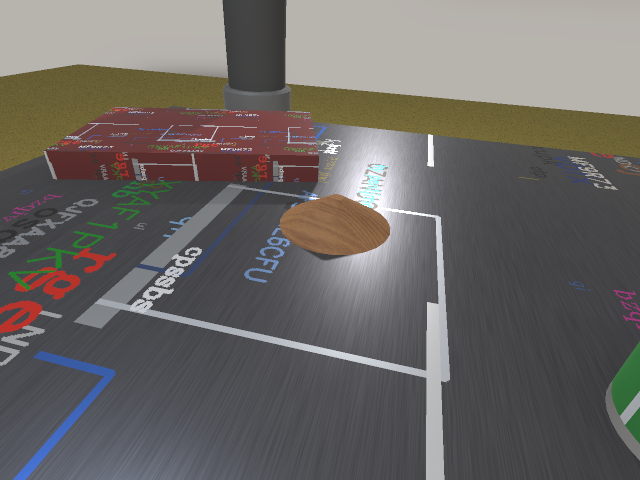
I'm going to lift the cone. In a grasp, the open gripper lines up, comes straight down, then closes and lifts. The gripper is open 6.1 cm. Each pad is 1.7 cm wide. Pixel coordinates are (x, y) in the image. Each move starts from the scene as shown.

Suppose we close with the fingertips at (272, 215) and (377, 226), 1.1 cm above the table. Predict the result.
It slips out of the fingers as they lift.

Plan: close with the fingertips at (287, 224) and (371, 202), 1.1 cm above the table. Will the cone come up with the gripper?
No
